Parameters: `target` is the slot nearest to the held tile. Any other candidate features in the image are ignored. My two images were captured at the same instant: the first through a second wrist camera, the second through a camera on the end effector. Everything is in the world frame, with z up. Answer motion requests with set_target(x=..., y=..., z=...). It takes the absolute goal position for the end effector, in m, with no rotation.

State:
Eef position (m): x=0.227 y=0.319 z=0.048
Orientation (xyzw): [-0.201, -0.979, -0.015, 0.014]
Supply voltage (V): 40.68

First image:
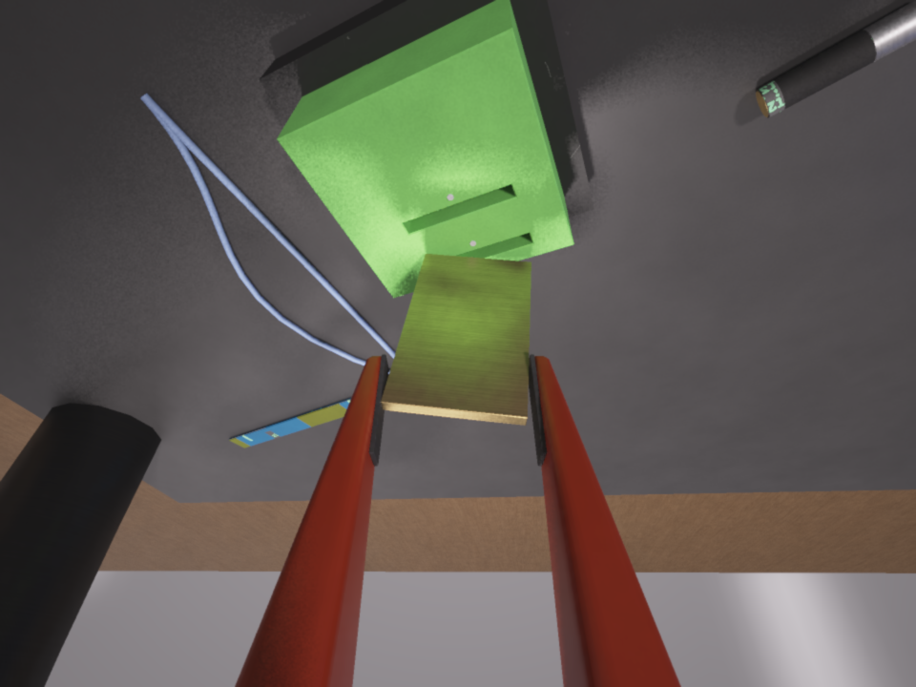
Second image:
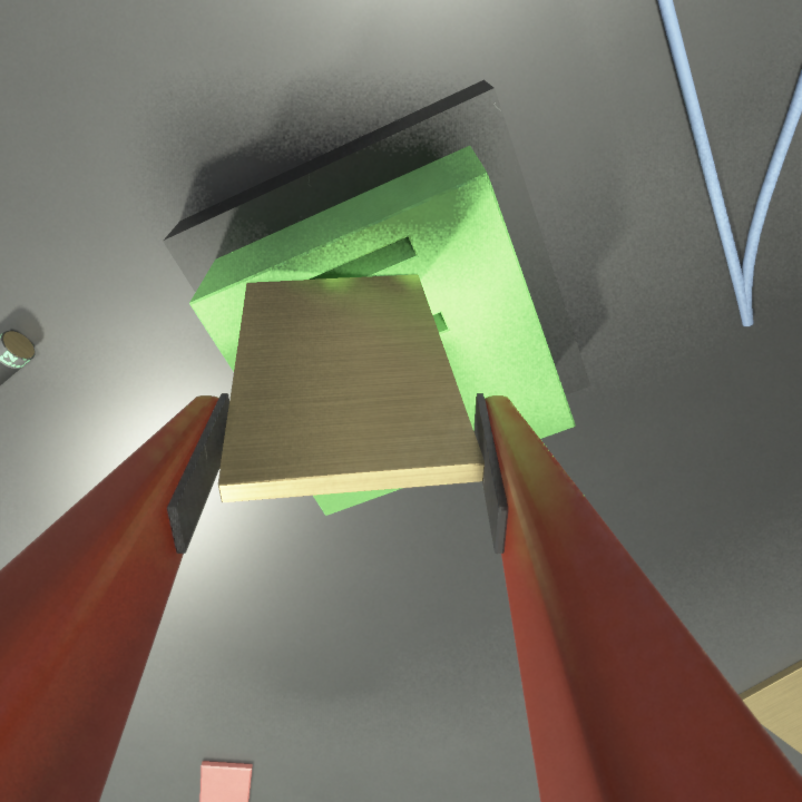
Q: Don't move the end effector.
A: set_target(x=0.227, y=0.319, z=0.048)
